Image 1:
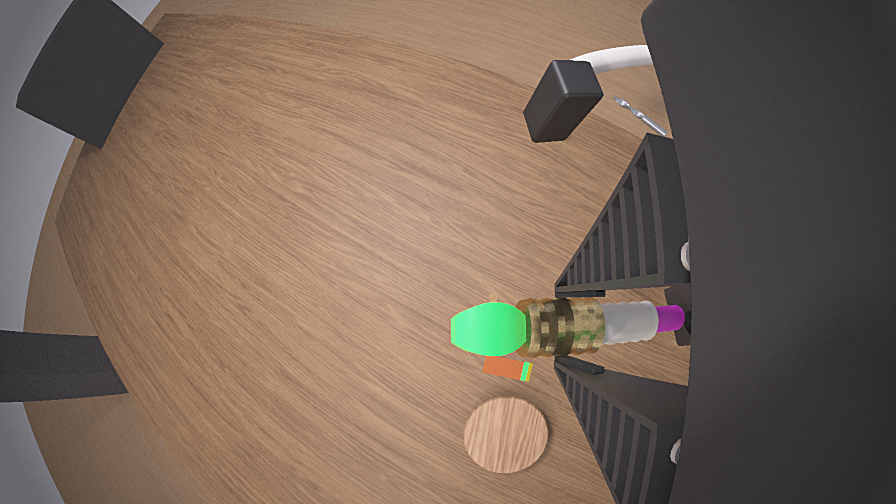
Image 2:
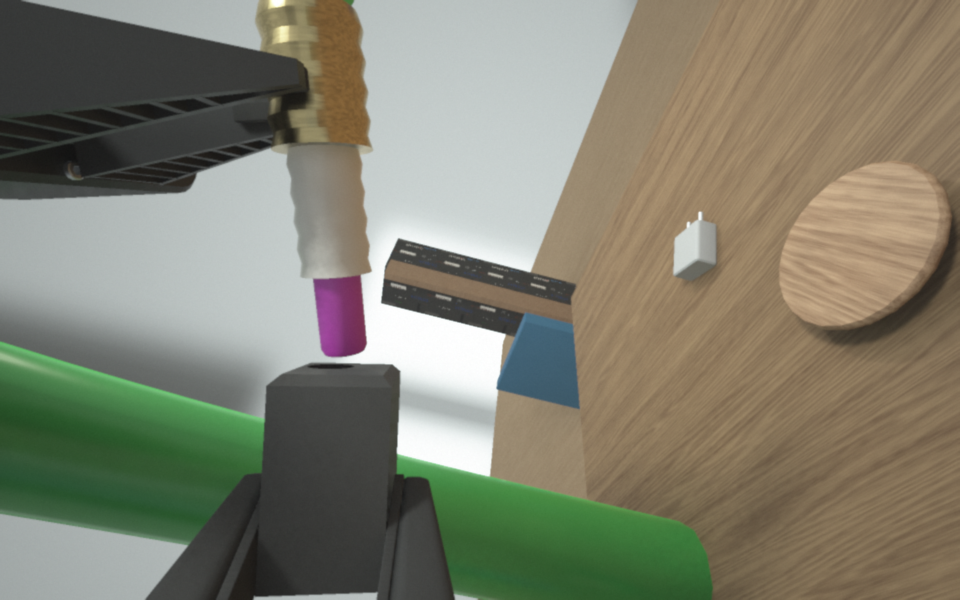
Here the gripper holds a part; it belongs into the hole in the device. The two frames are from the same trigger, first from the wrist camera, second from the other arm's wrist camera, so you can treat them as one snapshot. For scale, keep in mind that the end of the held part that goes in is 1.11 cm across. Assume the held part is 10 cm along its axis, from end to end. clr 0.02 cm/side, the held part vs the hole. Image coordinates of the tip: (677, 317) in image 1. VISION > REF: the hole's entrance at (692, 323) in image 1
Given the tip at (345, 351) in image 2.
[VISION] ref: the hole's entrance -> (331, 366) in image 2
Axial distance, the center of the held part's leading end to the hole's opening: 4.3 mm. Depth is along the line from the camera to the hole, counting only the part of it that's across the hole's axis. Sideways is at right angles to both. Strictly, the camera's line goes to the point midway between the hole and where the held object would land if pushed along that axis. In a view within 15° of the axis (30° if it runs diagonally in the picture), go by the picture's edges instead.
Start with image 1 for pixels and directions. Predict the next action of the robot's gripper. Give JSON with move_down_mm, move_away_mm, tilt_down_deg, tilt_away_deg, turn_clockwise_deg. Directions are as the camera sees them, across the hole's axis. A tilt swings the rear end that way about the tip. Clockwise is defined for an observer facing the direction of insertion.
{"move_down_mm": 5.2, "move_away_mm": -3.3, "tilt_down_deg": 12, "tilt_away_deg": 8, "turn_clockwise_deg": 0}
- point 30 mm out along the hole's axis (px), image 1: (641, 345)
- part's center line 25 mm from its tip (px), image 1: (635, 321)
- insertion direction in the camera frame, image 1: [0.97, -0.22, 0.09]
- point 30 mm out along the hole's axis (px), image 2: (336, 250)
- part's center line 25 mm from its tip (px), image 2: (334, 250)
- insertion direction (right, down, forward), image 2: [-0.03, 1.00, -0.04]
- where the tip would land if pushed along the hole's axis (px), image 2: (344, 368)
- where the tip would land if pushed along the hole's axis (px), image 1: (684, 314)
